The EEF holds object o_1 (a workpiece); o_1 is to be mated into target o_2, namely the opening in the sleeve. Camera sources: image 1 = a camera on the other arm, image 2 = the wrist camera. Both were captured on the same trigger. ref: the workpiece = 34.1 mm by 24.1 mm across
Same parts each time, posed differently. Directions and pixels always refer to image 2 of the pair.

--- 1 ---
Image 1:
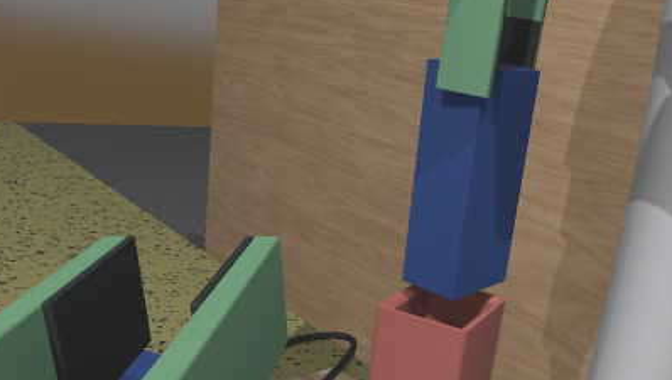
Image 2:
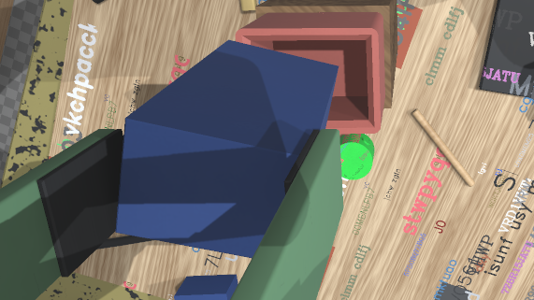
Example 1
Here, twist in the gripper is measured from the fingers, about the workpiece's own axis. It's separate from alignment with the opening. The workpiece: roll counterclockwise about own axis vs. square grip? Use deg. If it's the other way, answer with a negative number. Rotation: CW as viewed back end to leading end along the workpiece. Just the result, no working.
-14.7
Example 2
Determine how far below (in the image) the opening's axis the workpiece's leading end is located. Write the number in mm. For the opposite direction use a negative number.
+0.7
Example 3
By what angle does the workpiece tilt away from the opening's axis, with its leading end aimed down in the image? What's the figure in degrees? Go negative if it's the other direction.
-0.2
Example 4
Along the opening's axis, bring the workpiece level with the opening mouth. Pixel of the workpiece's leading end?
x=281, y=85

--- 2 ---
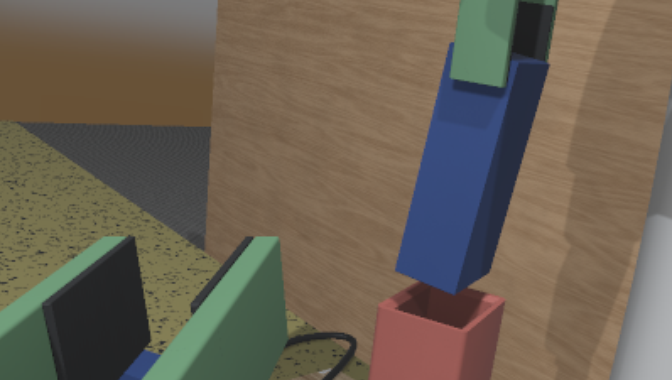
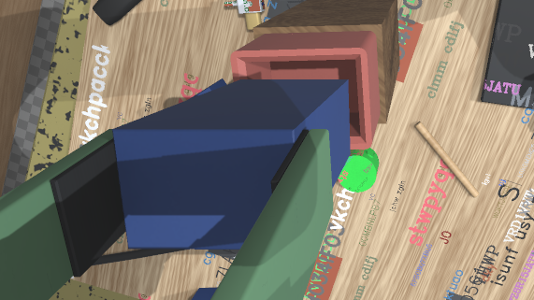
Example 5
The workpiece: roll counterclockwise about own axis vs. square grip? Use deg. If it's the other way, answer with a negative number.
0.0
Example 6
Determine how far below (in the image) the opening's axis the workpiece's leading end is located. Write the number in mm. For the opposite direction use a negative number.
+2.2
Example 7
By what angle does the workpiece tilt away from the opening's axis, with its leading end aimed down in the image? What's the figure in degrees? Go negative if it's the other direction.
+6.1
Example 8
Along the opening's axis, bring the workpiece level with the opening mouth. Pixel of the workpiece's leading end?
x=303, y=107

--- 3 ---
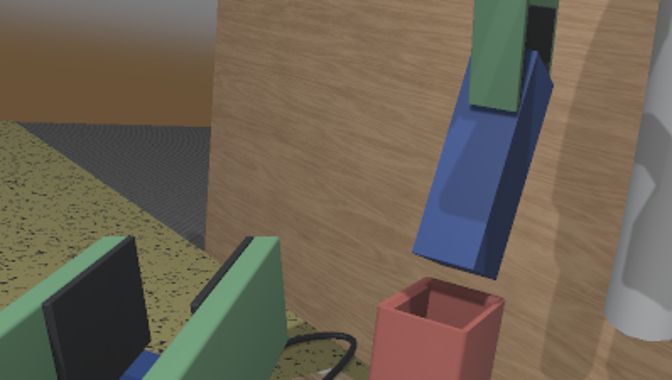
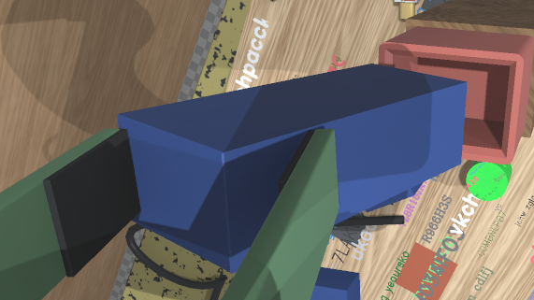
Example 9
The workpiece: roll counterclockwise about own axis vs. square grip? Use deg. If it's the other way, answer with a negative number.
-3.4
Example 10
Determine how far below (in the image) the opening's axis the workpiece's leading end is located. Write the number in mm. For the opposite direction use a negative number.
-0.1
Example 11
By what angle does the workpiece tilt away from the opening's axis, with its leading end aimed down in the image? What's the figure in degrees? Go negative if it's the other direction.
+1.5
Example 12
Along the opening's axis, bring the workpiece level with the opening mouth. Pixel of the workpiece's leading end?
x=426, y=102
